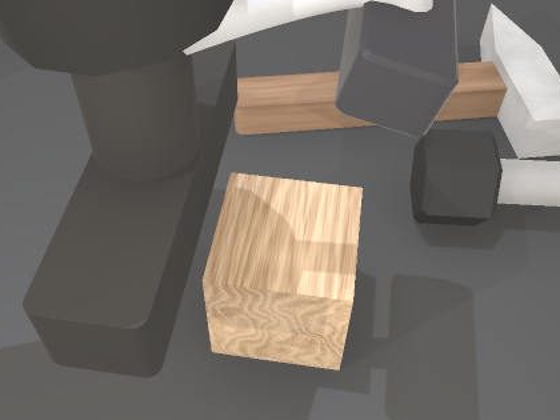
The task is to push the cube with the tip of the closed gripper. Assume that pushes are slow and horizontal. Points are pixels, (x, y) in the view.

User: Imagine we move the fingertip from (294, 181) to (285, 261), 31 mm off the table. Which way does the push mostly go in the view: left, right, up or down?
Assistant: down

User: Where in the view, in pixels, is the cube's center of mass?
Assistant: (285, 271)

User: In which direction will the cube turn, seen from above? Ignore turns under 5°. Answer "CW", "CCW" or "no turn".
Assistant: no turn
